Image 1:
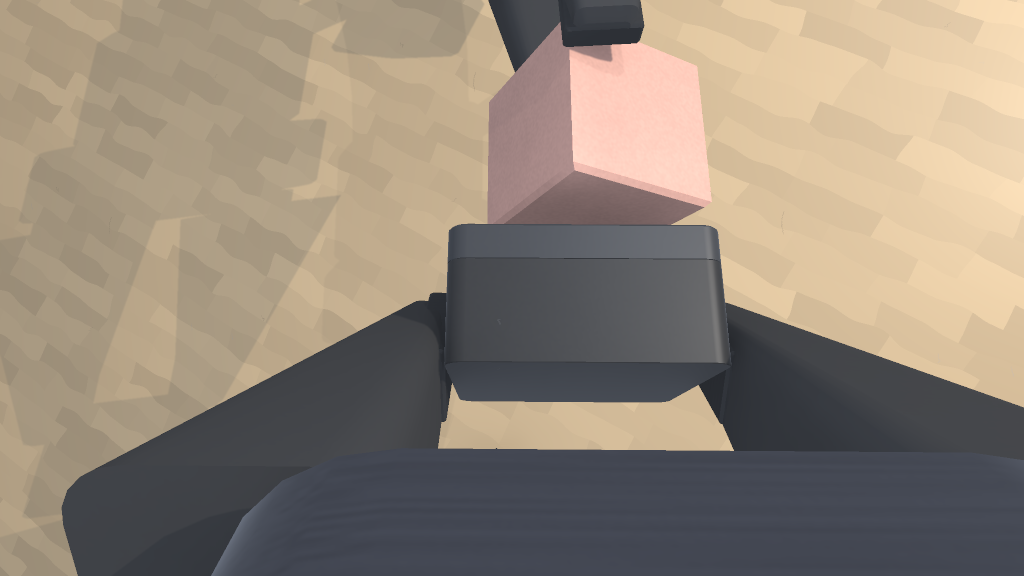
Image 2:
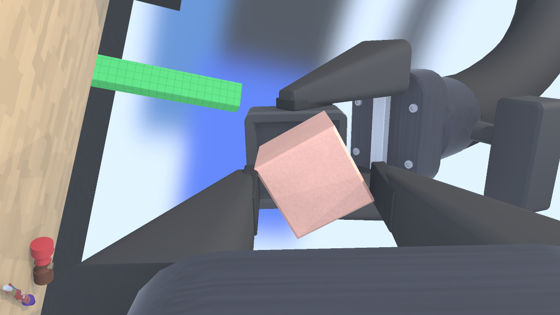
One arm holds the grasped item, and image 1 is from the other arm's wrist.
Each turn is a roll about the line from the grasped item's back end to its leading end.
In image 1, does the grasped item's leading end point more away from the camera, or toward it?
toward

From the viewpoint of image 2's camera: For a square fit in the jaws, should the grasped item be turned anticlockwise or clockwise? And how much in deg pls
clockwise, 28.4°
